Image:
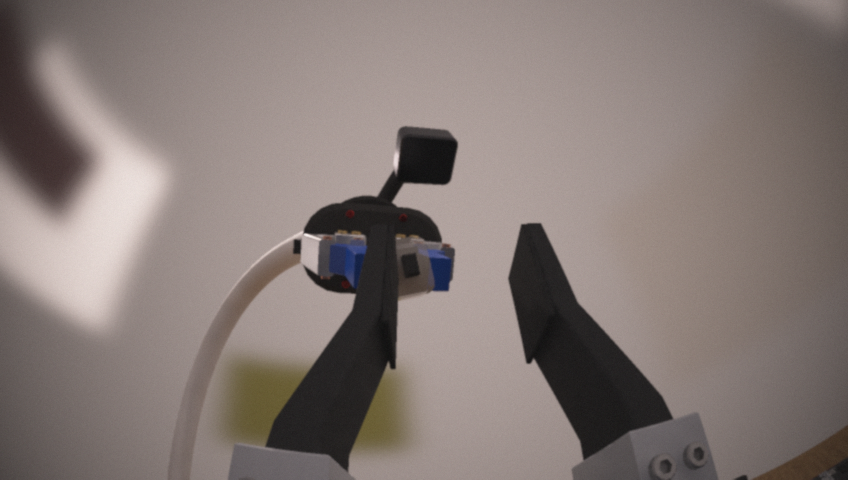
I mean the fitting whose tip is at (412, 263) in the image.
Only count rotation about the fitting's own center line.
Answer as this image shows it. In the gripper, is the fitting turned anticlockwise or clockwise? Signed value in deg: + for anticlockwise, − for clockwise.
12.1
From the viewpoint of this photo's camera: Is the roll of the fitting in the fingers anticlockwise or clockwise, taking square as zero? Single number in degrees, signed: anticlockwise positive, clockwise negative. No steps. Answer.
12.1
